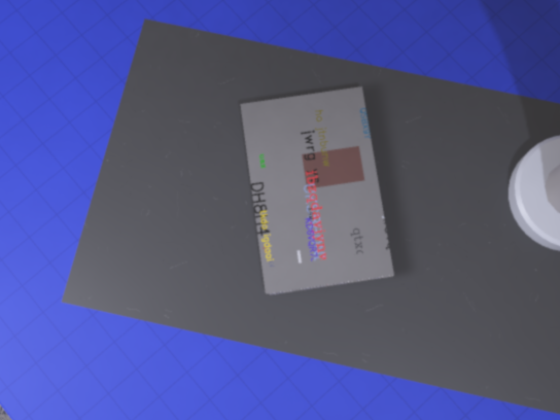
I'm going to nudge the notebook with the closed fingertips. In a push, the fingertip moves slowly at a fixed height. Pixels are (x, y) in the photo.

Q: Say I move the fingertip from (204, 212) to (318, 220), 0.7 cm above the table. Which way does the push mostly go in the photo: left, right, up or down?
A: right

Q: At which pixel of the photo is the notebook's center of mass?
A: (315, 189)

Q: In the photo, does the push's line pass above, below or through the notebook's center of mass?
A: Below it

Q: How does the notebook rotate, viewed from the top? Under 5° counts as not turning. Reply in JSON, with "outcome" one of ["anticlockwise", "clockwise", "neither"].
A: {"outcome": "anticlockwise"}
